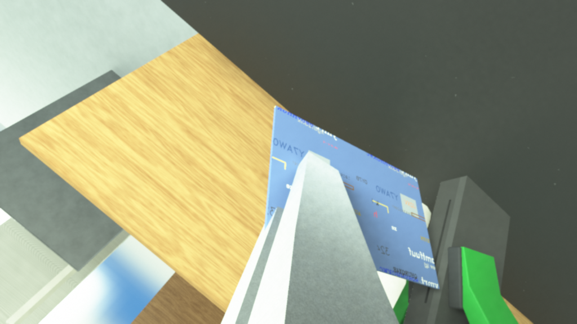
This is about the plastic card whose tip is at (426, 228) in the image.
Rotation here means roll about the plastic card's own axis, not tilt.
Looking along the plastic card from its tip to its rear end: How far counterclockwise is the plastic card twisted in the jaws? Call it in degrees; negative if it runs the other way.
+26
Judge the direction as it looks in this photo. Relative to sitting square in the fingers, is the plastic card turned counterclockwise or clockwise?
clockwise
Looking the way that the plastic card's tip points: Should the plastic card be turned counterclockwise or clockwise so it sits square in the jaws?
counterclockwise
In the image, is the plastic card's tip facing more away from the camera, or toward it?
away
